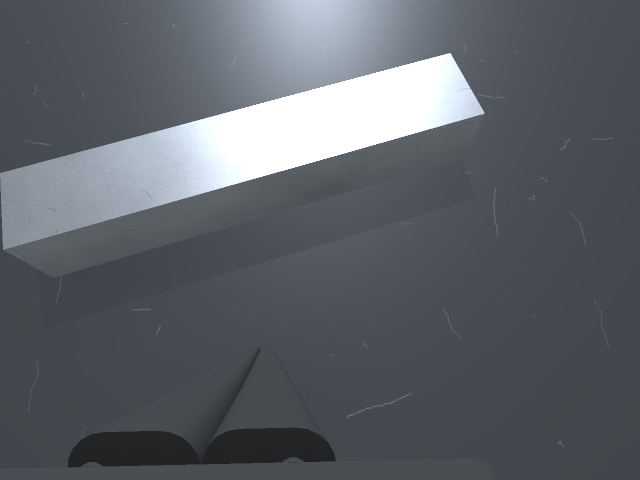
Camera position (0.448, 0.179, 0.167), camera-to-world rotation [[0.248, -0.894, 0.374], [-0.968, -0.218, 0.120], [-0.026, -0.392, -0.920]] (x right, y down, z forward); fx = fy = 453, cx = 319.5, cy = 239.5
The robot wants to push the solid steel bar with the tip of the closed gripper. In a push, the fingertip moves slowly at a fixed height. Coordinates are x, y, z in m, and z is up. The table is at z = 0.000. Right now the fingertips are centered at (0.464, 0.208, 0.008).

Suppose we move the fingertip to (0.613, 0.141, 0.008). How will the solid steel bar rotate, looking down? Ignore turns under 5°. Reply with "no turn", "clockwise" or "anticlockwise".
anticlockwise

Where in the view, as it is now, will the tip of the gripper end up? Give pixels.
(501, 67)

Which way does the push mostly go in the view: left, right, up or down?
up
